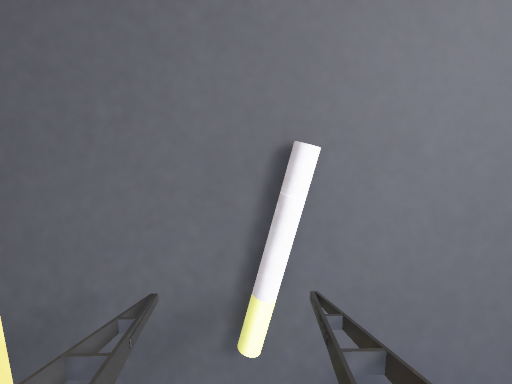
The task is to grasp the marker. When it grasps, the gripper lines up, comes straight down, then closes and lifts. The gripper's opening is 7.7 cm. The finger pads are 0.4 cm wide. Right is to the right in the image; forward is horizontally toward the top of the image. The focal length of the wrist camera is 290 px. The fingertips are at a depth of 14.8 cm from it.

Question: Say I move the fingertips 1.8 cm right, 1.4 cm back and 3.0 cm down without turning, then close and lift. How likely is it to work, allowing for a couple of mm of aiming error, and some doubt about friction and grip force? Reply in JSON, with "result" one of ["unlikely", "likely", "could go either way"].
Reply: {"result": "unlikely"}

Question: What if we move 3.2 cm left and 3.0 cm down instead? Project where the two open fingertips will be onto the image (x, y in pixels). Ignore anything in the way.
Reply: (121, 270) and (247, 269)

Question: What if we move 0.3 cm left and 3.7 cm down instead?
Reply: (171, 266) and (293, 264)
